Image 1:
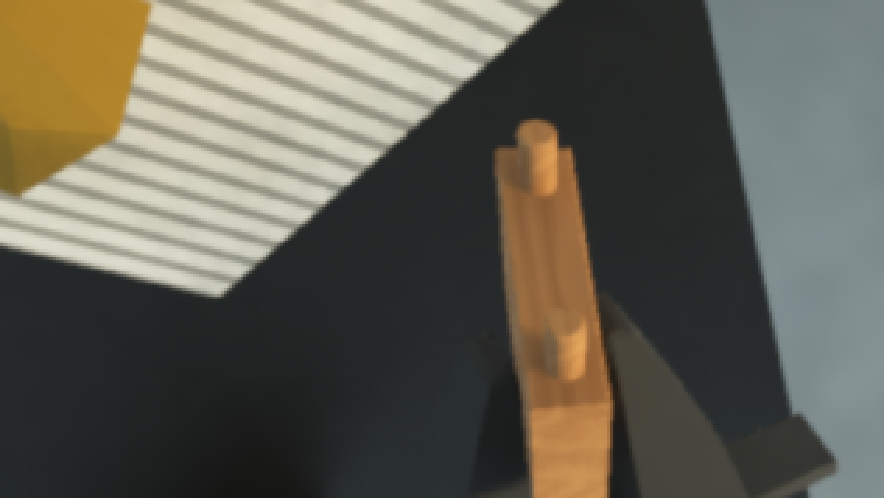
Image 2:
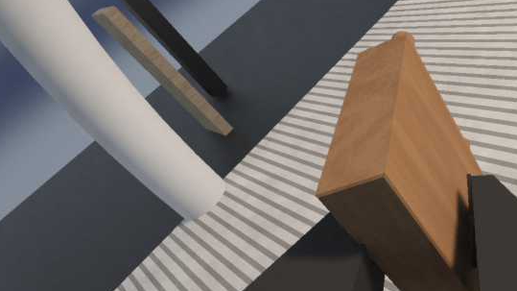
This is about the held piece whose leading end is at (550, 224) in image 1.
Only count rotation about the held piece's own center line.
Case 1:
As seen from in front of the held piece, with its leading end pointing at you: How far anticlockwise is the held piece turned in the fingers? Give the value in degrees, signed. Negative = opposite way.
-20

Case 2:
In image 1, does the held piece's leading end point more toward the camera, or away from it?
toward

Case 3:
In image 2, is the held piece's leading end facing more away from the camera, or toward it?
away

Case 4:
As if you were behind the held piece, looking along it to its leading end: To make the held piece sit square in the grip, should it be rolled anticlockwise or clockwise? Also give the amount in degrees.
clockwise, 20 deg
